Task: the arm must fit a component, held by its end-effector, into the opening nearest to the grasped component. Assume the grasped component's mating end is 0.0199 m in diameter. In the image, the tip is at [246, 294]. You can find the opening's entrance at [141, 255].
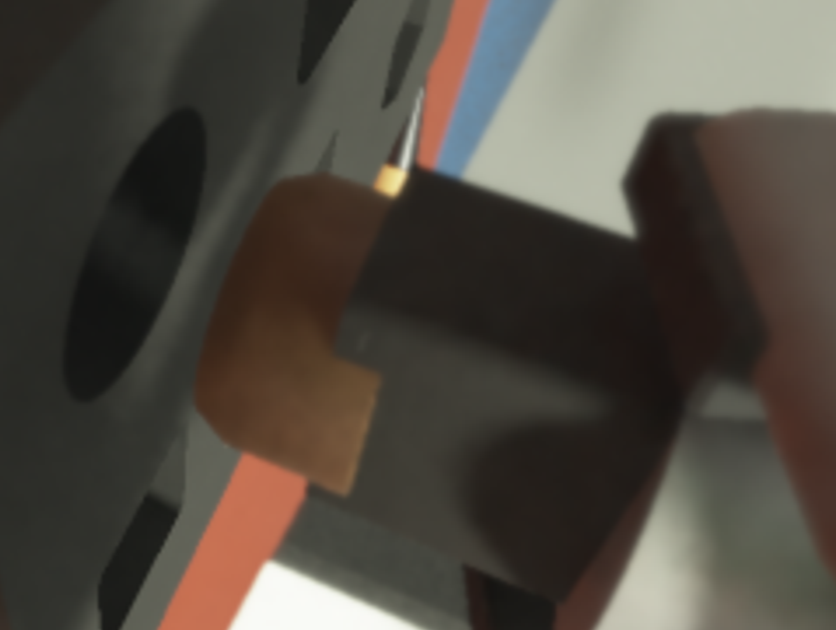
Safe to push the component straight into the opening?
Yes. It's lined up and straight, so guide it straight in.
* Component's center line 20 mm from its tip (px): [528, 403]
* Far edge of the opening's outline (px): [179, 269]
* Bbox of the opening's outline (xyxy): [63, 106, 206, 403]
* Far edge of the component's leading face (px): [267, 302]
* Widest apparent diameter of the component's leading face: 250 px
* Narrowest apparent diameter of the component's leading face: 49 px
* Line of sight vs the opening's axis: 73°
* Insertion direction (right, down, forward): [-0.91, -0.33, 0.25]
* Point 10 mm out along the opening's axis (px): [270, 304]
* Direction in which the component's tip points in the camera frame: [-0.91, -0.33, 0.25]
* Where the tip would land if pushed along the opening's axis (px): [141, 254]
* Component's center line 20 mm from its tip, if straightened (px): [528, 403]
